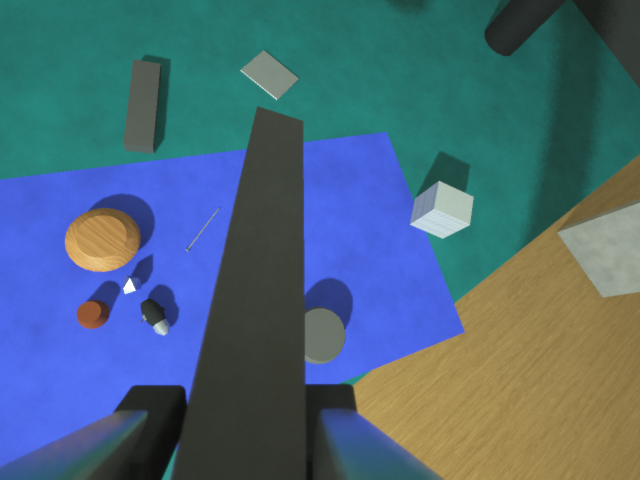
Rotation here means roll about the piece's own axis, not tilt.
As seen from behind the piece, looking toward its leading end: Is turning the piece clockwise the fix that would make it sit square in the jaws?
No
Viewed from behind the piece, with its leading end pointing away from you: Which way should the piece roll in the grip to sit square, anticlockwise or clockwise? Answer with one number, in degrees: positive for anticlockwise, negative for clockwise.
18.6
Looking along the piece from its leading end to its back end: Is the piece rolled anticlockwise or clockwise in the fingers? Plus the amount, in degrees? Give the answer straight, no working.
Anticlockwise, 18.6 deg
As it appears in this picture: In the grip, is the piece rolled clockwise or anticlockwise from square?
Clockwise
